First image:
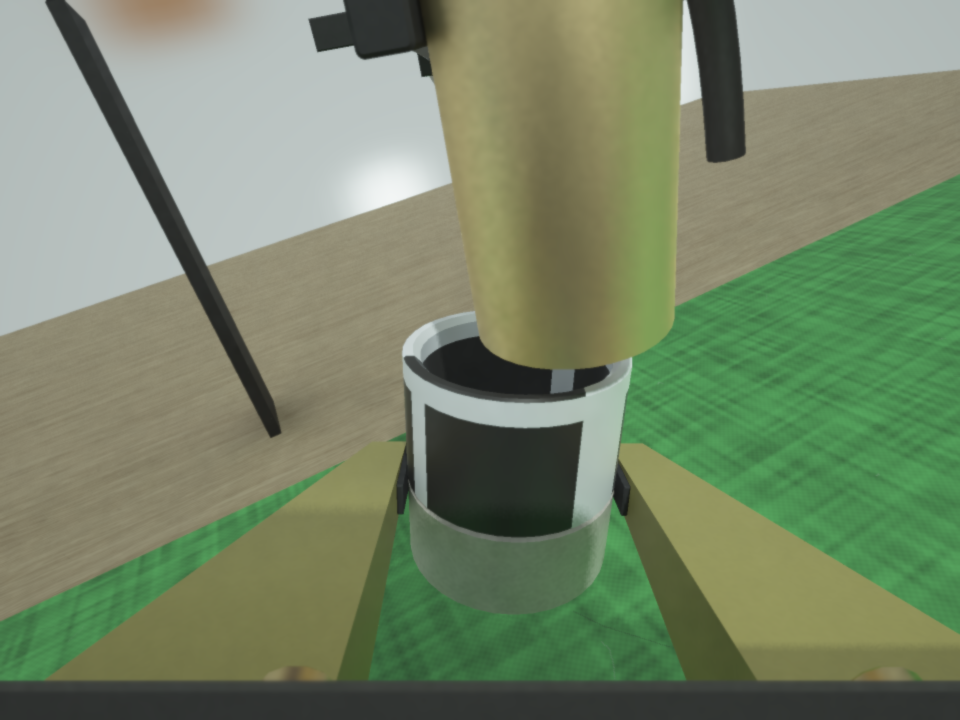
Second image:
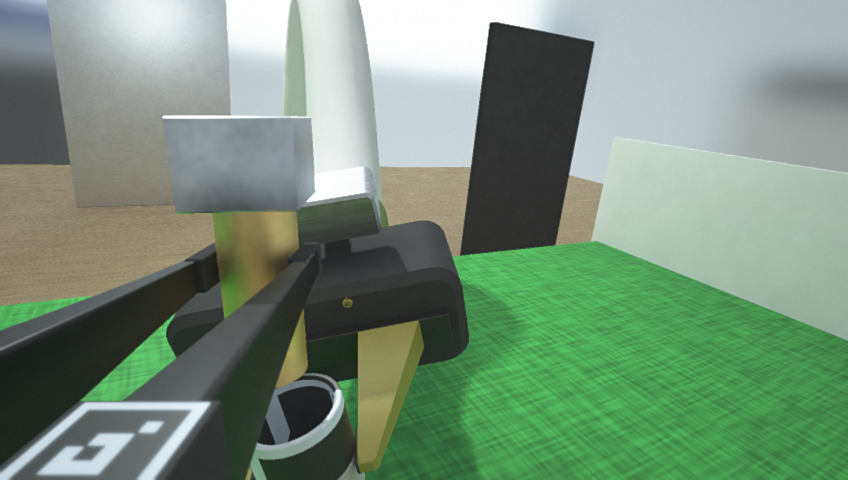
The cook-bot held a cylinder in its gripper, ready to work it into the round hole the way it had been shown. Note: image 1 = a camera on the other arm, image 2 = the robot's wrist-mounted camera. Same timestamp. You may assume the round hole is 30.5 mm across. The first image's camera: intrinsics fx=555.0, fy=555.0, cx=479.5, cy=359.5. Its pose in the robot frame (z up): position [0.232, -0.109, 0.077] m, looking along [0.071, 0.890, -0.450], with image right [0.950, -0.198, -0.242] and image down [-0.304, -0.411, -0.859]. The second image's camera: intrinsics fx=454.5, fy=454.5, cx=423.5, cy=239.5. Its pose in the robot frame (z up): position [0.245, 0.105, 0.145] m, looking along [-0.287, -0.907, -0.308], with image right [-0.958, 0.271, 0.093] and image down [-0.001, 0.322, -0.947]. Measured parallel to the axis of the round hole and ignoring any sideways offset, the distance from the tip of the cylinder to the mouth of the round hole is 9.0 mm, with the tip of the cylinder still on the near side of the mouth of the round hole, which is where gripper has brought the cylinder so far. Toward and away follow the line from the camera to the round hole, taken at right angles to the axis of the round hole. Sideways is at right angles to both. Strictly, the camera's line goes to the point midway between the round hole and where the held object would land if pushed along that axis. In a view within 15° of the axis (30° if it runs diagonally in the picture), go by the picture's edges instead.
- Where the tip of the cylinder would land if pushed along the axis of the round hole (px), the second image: (277, 389)
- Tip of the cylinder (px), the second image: (270, 369)
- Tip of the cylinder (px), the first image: (573, 317)
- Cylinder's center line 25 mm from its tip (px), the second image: (264, 304)
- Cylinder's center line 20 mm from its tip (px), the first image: (561, 164)
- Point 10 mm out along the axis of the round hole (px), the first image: (519, 285)
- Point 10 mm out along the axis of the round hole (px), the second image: (281, 383)
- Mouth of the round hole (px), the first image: (516, 346)
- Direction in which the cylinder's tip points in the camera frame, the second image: [0.00, 0.97, 0.26]
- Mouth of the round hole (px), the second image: (289, 407)
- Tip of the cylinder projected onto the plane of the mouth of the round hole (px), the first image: (567, 377)
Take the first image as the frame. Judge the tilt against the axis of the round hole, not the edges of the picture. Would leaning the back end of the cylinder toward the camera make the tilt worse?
Yes
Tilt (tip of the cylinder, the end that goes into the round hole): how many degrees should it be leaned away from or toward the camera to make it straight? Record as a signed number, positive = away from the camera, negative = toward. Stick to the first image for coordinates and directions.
-7.9°
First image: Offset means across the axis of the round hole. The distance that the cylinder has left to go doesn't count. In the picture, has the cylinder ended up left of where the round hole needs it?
No
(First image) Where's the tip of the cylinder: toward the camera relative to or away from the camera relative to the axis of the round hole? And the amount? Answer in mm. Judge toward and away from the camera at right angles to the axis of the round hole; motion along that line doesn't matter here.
10.0 mm toward
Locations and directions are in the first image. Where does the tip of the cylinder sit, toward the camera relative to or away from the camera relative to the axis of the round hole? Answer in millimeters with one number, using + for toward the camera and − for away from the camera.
10.0
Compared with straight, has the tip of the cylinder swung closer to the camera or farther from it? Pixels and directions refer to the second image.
closer
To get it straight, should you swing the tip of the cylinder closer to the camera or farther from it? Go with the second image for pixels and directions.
farther
